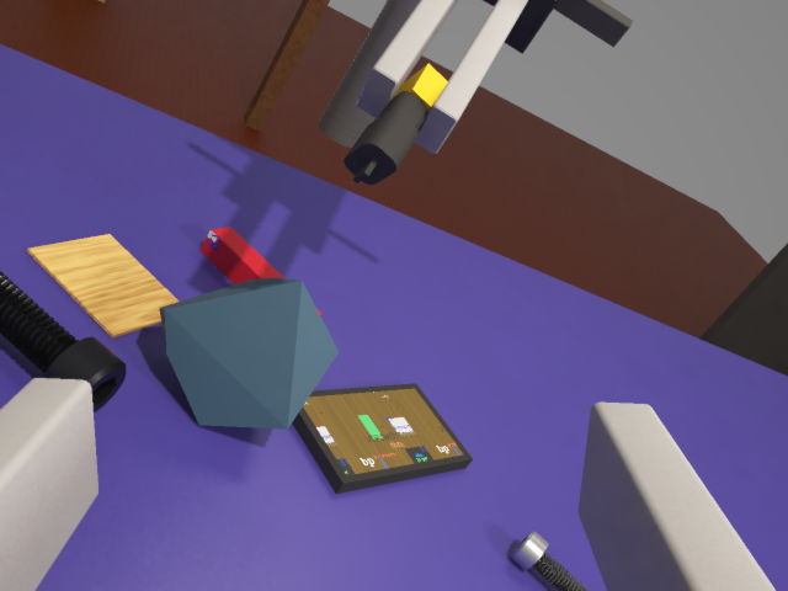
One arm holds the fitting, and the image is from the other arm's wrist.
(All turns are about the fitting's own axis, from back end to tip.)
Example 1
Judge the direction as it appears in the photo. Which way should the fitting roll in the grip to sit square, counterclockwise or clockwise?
Counterclockwise
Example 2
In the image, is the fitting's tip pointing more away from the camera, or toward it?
Toward
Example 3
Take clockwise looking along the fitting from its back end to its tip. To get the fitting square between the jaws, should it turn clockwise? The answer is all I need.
Yes
